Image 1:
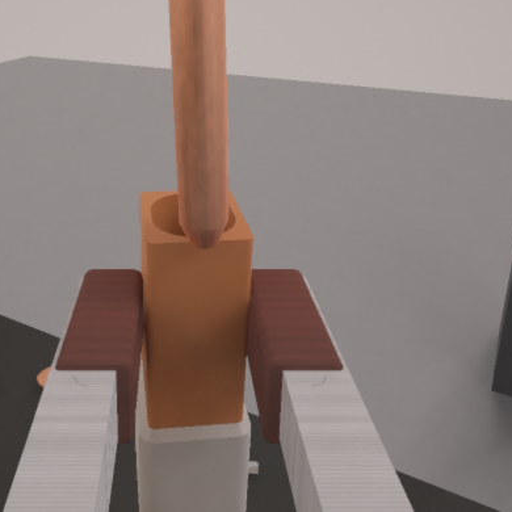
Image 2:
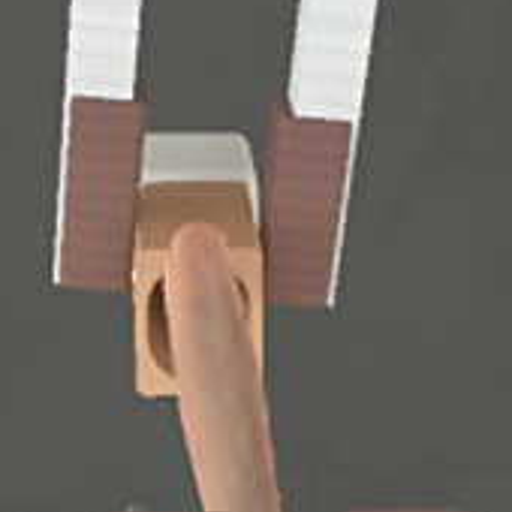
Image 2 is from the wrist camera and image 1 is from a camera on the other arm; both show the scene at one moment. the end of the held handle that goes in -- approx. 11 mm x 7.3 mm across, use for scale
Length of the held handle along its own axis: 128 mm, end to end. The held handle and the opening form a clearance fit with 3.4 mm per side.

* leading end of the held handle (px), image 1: (205, 239)
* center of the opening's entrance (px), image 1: (192, 213)
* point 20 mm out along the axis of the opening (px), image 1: (194, 99)
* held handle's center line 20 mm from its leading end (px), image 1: (201, 113)
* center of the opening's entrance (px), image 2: (199, 323)
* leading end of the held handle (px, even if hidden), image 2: (193, 251)
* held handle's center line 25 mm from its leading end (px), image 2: (207, 324)
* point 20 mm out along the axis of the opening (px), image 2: (202, 381)
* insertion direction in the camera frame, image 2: [-0.08, -0.29, 0.95]
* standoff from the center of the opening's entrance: 0 mm
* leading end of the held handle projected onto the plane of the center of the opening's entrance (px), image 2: (193, 250)
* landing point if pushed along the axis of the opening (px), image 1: (205, 240)
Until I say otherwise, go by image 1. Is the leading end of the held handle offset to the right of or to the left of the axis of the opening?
right
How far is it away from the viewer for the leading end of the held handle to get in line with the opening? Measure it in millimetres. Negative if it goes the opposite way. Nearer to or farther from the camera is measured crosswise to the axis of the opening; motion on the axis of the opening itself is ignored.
10
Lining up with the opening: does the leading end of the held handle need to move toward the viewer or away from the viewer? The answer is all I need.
away
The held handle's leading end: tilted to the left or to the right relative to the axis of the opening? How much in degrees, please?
3° right
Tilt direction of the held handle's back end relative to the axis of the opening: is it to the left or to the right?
left
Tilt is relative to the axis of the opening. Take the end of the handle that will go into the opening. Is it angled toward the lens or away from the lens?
Toward the lens
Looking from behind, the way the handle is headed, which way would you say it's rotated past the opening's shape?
Clockwise.
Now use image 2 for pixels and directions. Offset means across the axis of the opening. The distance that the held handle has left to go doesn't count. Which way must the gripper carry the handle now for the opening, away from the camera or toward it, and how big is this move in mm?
Away from the camera, 10 mm.
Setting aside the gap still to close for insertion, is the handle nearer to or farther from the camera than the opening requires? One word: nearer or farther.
nearer
